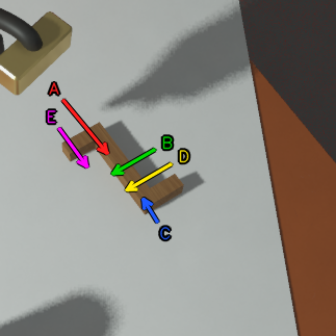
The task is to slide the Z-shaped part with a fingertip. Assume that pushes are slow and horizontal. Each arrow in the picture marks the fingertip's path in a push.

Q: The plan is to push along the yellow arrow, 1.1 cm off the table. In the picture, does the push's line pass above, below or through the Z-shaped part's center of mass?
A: Below it

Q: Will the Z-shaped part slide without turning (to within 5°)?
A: No
